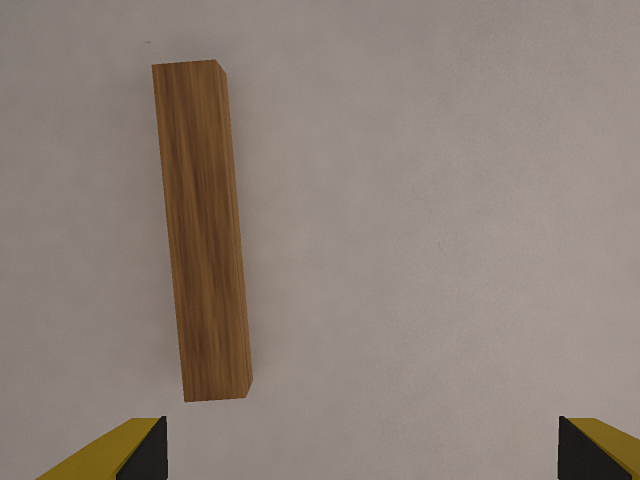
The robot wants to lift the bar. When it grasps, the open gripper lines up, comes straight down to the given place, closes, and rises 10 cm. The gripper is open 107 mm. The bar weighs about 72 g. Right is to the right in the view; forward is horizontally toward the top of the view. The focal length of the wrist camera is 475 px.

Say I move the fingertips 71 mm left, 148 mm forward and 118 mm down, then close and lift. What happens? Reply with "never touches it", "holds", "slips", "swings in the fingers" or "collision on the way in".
never touches it

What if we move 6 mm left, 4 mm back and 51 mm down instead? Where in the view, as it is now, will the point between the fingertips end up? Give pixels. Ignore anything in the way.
(335, 390)

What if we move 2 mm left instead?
(353, 446)

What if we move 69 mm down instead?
(349, 364)

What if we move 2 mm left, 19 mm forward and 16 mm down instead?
(351, 360)
